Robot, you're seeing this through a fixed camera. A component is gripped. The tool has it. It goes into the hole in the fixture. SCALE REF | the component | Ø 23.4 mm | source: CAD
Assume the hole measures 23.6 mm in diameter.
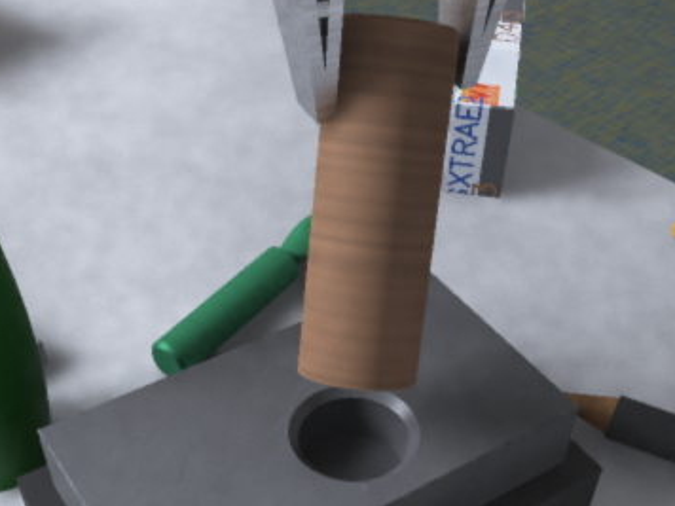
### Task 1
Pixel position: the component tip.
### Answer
(356,375)

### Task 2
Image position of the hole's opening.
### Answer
(354,431)

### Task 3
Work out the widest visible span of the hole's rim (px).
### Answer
113

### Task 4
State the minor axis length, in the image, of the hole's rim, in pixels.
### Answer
83

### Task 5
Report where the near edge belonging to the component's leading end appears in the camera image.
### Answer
(358,389)

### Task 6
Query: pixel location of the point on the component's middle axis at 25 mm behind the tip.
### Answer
(370,247)

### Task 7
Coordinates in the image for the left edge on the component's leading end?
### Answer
(297,369)

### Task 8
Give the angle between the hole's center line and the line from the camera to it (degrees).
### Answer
42

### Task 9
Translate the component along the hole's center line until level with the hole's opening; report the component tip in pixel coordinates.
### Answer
(354,431)

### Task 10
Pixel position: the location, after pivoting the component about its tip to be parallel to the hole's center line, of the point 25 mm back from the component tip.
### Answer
(361,275)

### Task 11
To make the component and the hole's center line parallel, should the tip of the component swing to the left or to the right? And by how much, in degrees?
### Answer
3 deg right

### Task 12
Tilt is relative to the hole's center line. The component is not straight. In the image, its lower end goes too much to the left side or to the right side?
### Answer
left

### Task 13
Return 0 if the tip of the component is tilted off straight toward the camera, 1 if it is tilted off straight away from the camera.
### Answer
0

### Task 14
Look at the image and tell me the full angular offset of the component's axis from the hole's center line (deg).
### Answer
32

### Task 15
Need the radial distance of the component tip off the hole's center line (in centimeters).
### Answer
0.00
